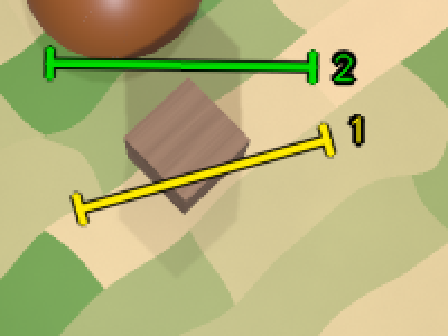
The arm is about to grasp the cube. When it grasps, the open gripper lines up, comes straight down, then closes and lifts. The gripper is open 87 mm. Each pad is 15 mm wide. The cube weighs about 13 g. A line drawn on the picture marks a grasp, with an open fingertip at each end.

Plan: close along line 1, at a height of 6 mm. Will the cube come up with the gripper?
Yes
